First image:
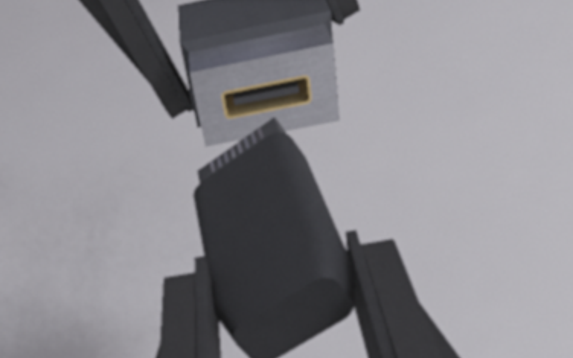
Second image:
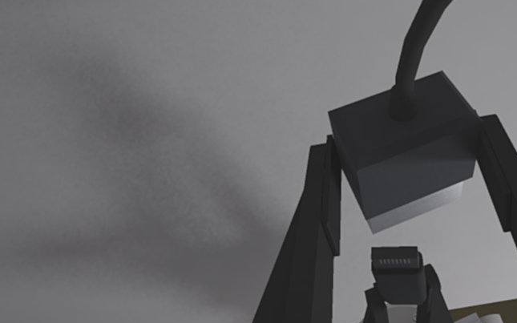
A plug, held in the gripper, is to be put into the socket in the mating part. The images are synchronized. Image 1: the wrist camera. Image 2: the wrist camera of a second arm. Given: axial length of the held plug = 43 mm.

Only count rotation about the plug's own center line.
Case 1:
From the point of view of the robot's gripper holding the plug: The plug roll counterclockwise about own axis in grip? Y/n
Yes
